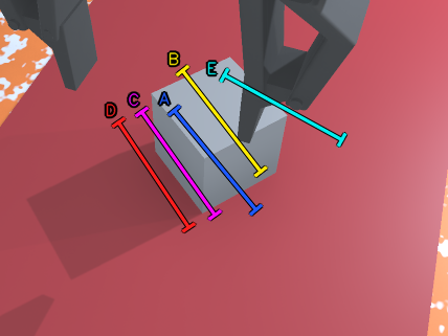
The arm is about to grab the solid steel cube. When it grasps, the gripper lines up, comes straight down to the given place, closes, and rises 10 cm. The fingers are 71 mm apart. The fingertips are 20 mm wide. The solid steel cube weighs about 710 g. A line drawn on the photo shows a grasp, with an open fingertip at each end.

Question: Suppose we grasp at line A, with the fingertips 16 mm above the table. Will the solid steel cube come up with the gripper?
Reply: Yes.
